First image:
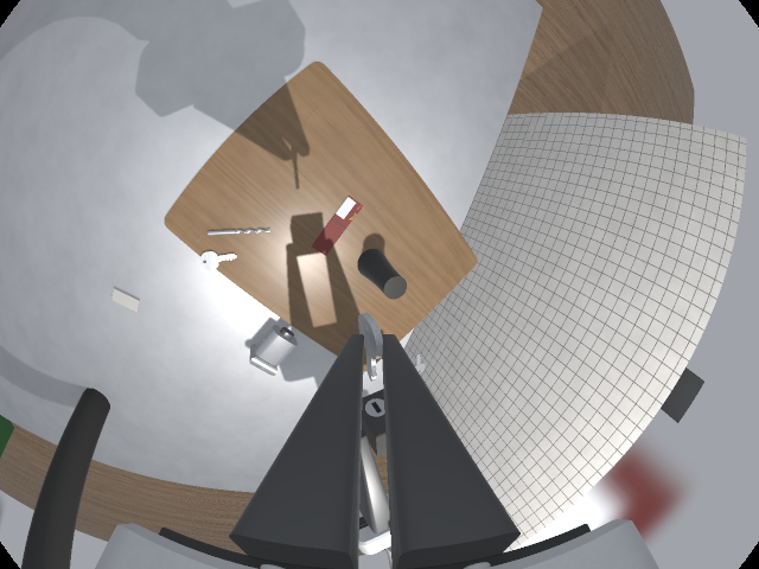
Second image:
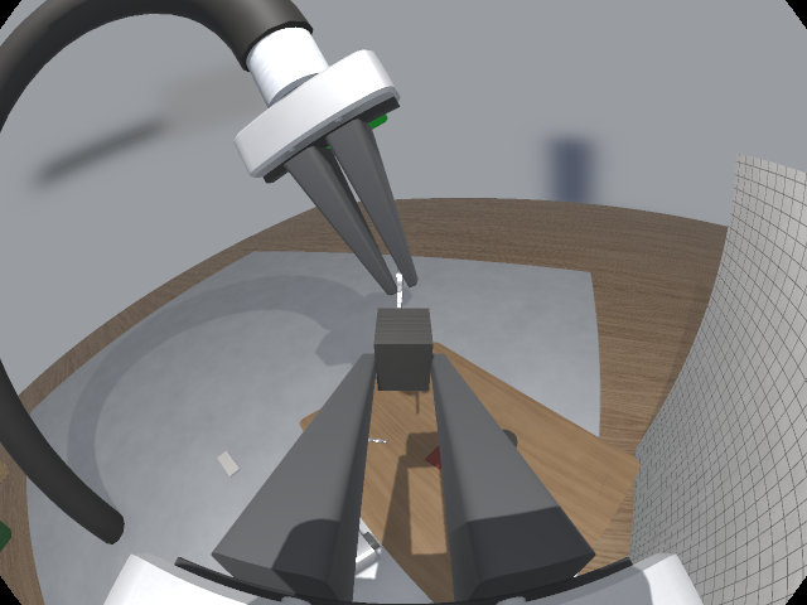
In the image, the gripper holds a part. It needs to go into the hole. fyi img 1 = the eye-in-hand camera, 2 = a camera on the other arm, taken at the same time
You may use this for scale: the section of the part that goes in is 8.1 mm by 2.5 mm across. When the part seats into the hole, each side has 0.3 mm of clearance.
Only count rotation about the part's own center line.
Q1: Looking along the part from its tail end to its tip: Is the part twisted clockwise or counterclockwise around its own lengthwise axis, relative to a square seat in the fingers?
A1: Counterclockwise
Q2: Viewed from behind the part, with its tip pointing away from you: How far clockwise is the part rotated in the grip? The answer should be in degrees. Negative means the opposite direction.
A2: -25
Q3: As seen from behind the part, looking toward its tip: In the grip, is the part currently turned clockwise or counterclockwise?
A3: Counterclockwise
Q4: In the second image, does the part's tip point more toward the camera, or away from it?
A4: Toward
